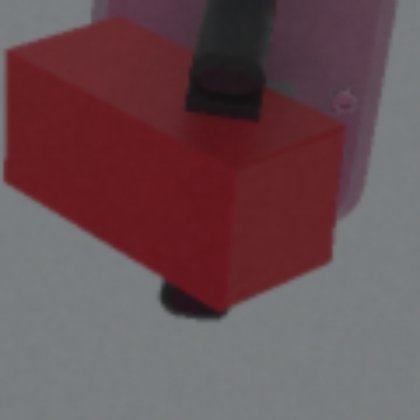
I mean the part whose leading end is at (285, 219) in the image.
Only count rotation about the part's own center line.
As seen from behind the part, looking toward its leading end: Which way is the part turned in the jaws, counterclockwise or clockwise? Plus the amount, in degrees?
Clockwise, 5°
